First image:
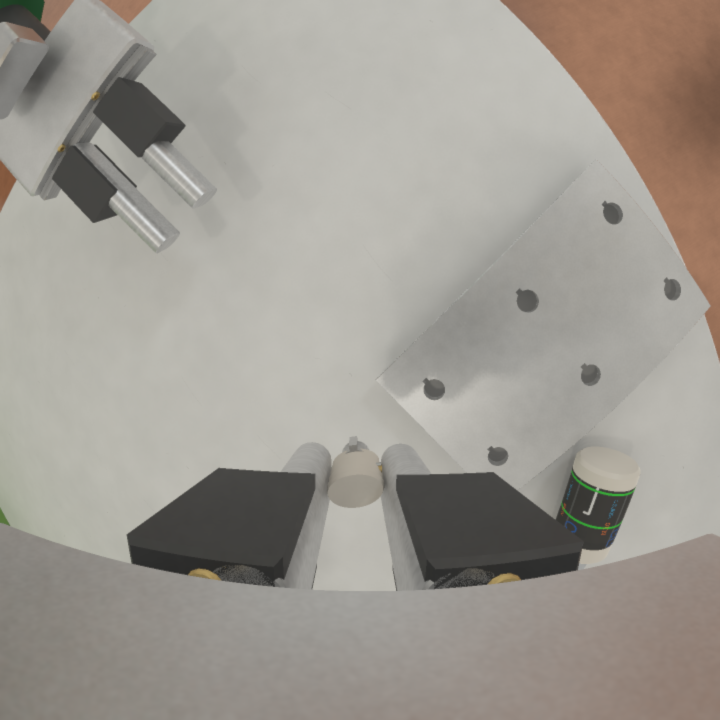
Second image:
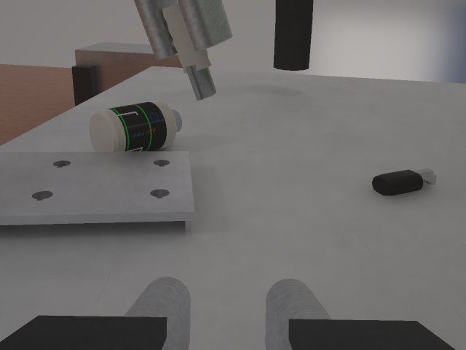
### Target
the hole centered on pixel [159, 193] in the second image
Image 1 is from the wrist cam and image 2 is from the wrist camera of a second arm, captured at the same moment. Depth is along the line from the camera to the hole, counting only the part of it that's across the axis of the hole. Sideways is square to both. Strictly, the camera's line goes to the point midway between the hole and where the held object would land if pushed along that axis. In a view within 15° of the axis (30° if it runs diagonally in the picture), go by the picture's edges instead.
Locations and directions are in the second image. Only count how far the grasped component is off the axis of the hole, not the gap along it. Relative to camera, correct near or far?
Far

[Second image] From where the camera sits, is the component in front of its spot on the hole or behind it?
in front

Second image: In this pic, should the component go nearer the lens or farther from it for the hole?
Farther

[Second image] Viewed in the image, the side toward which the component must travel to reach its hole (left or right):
Left

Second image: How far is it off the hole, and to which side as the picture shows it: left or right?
25 mm to the right

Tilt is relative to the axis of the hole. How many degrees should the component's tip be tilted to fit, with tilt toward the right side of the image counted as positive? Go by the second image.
-20°

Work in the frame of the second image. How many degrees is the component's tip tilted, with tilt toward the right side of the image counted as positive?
20°

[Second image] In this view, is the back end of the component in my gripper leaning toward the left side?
Yes
